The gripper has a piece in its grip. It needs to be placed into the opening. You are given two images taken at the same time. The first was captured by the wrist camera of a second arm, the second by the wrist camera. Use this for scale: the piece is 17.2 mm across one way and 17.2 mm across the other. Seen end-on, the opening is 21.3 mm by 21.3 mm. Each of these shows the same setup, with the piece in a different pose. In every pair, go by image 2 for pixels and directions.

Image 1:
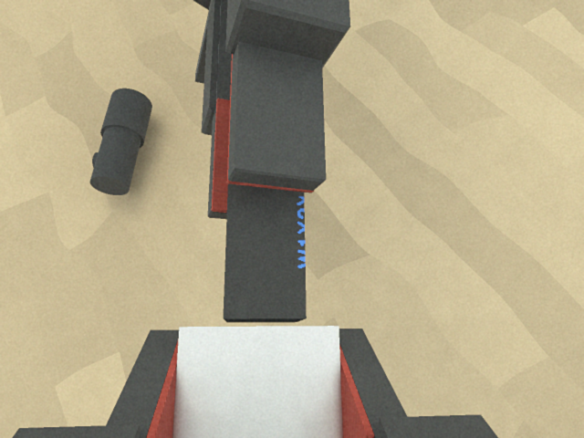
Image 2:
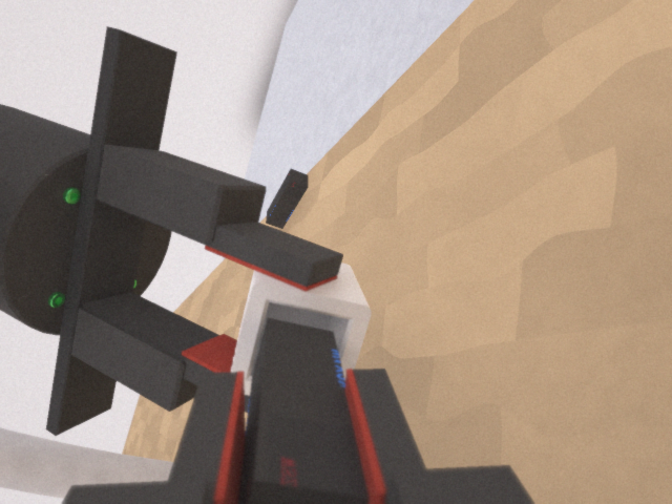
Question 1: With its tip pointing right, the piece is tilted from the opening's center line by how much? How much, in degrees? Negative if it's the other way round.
0
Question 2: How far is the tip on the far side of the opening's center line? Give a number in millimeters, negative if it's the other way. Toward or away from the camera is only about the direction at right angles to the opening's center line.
1
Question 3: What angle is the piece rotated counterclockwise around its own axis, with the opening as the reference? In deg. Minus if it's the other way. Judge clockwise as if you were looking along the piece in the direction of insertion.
0
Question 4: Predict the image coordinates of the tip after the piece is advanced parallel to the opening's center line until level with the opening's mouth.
[292, 351]
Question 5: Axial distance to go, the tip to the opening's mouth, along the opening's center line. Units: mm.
2 mm

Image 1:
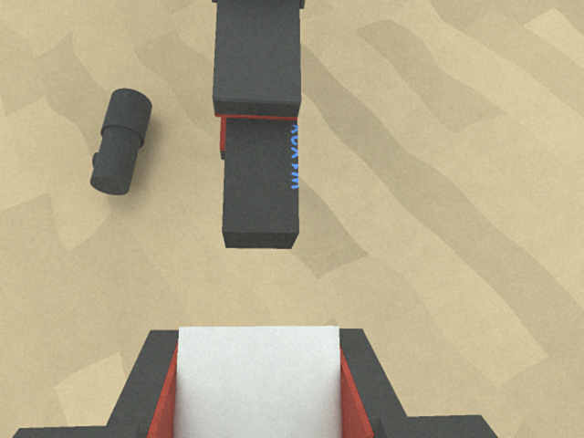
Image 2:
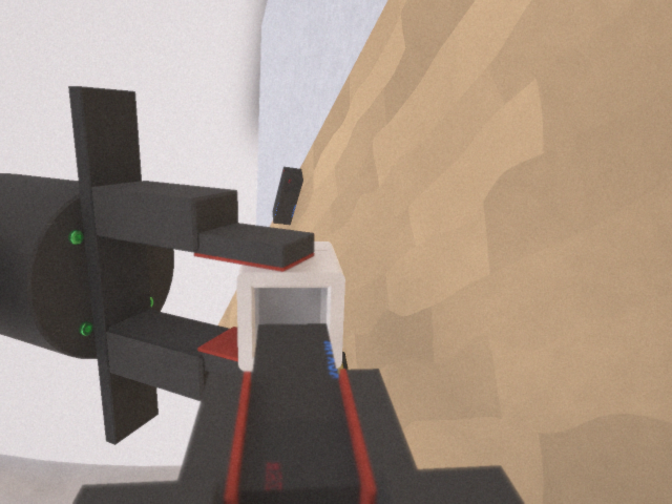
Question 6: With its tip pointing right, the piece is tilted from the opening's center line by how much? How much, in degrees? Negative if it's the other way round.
0
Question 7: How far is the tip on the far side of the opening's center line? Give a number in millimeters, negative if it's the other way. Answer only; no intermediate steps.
0
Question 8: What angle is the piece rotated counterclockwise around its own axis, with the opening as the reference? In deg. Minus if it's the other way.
0
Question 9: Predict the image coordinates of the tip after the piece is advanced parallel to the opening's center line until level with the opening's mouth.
[291, 322]
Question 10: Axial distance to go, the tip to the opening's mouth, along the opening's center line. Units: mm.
20 mm

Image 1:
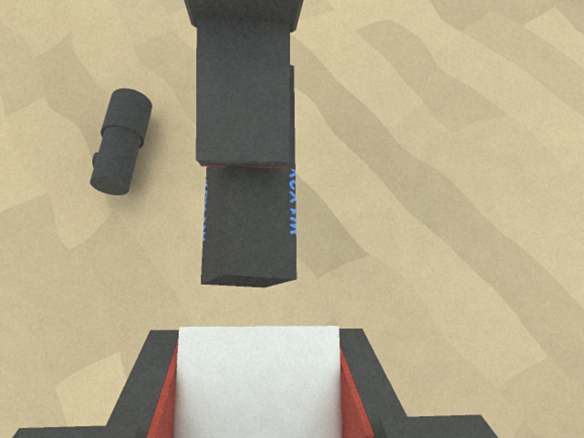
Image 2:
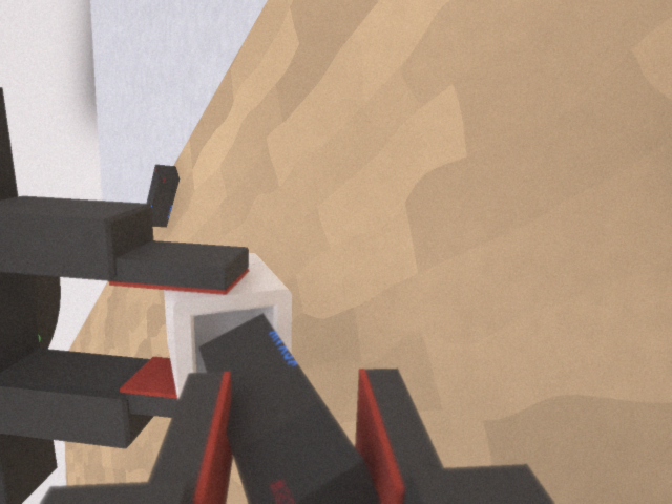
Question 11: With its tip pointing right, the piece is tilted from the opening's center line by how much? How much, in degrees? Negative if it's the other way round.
0
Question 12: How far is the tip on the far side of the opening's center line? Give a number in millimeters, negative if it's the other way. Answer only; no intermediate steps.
-3
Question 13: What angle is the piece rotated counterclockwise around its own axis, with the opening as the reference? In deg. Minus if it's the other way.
23
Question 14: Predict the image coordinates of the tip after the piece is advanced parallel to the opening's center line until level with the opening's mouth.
[236, 338]
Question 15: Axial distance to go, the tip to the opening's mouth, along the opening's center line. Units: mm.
11 mm
